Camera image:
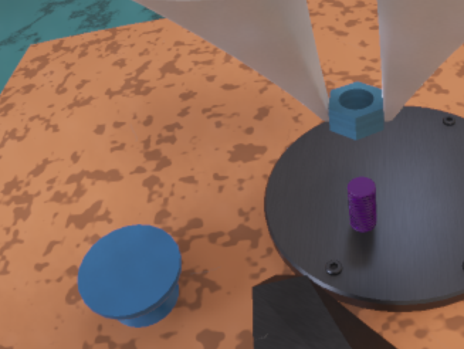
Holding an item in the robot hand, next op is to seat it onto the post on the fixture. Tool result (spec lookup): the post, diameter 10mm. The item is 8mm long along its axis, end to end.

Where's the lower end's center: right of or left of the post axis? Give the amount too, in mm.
0.1 mm left
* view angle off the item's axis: 51°

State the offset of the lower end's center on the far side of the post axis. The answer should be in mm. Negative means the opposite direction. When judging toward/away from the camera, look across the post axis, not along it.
0.1

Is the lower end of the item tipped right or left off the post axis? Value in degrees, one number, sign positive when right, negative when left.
0
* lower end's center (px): (357, 121)
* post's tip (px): (361, 186)
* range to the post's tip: 18.1 cm
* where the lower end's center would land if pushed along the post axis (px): (360, 185)

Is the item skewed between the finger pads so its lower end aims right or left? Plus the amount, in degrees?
0°
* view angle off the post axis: 44°
